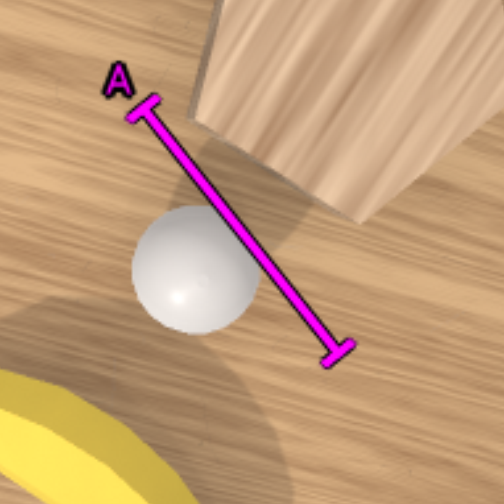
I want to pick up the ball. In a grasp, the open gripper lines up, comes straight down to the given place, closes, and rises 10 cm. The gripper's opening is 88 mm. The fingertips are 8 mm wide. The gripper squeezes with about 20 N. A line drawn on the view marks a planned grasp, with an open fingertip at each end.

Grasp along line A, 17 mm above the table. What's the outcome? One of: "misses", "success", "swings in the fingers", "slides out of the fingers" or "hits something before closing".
slides out of the fingers
